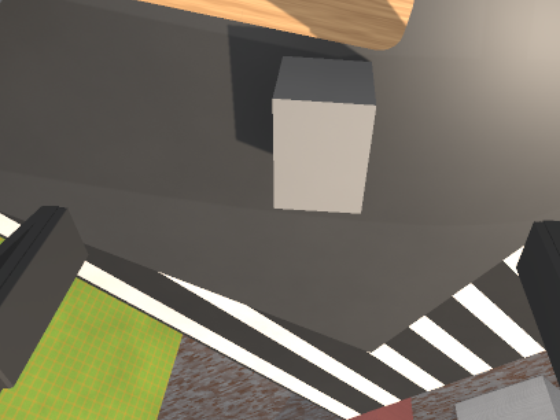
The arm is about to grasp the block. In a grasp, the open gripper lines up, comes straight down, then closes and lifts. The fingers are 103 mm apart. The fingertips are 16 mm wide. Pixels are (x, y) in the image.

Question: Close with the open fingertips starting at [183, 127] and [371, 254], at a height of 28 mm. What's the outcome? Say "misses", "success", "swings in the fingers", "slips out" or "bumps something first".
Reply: slips out
